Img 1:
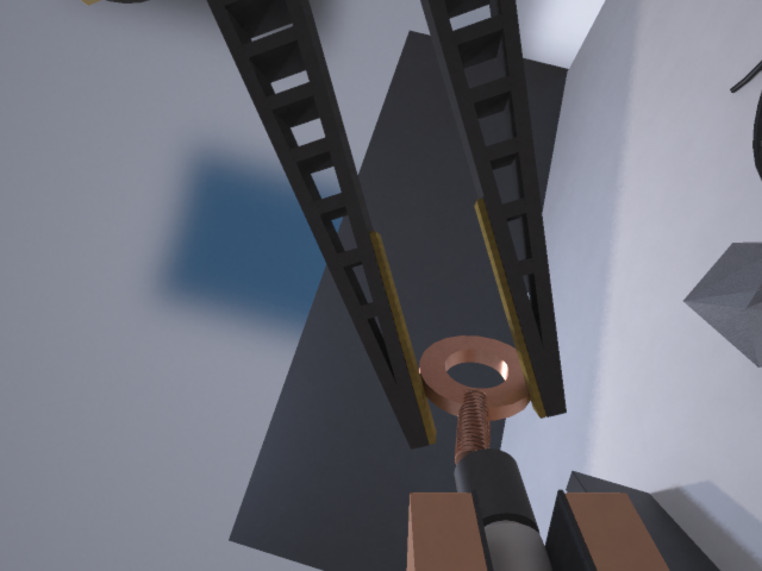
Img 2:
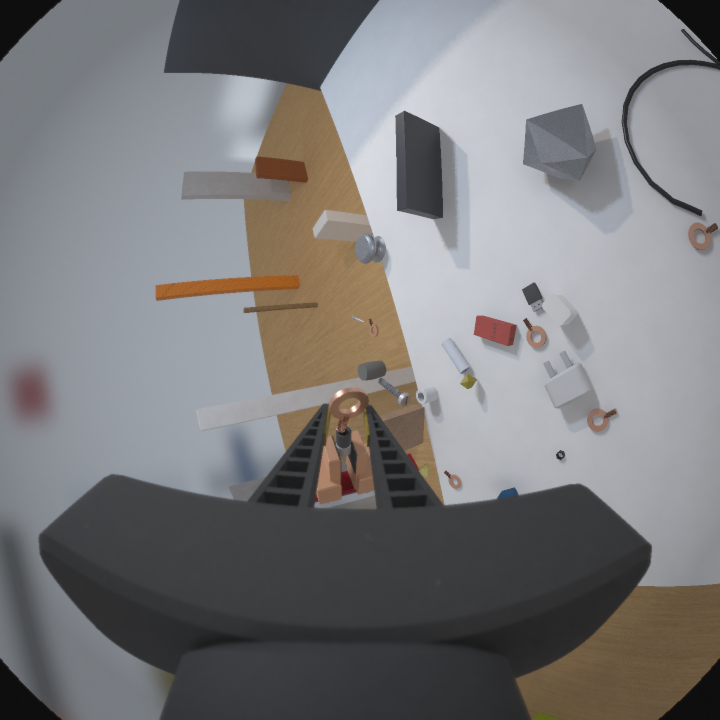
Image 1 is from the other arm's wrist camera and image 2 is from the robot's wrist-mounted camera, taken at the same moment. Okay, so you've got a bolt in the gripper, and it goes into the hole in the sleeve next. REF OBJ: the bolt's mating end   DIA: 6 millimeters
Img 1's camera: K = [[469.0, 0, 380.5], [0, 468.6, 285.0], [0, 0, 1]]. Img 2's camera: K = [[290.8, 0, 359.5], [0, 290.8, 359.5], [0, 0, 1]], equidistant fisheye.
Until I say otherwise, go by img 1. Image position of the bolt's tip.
(471, 462)
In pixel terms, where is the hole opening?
(485, 470)
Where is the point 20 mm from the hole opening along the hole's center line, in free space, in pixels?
(465, 392)
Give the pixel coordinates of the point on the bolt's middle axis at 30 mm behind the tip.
(476, 357)
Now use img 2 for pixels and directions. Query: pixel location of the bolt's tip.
(340, 429)
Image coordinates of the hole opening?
(343, 431)
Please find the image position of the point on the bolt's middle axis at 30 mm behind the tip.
(351, 396)
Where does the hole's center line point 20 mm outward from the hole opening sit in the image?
(343, 410)
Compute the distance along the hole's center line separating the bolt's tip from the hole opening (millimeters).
2.2 mm
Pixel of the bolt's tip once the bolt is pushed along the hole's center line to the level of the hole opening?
(340, 431)
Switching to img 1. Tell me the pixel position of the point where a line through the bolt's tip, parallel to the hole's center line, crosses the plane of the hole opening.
(474, 472)
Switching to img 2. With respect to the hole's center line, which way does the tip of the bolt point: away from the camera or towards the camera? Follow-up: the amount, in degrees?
towards, 1°
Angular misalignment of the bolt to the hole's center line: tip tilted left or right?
left
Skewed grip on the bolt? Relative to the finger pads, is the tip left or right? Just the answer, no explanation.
left
